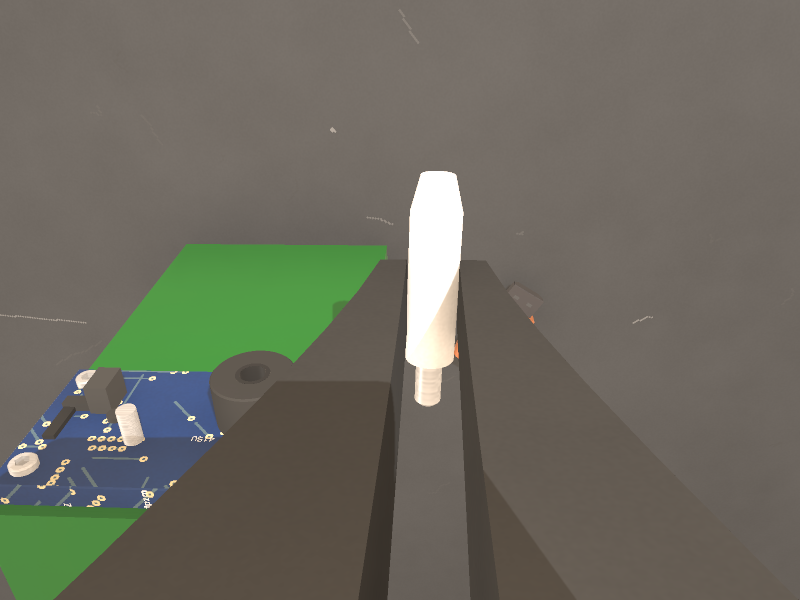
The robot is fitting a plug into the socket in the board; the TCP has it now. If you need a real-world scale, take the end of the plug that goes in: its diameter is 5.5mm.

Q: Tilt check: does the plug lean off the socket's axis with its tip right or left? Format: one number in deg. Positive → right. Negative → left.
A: -3
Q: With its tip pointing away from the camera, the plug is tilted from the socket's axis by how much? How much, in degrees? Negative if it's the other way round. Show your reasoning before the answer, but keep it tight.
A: If it were straight, the plug would be seen about 51° from end-on
It's seen about 57° from end-on
Its back end leans 57 - 51 = 6° farther from the camera, so its tip points closer to the camera
Final answer: -6
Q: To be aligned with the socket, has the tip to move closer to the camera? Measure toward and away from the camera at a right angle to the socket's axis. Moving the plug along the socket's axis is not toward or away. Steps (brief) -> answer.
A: Tip at [427, 401], socket at [252, 373]
Gap along the axis ≈ 0.3 mm
Pushed straight in, it lands at [427, 402]
Its miss has a component of 44.7 px closer to the camera
Scale that way ≈ 2.73 px/mm
Offset = 44.7 / 2.73 = 16.4 mm
Final answer: No
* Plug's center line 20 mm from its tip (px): [431, 317]
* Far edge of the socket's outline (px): [253, 366]
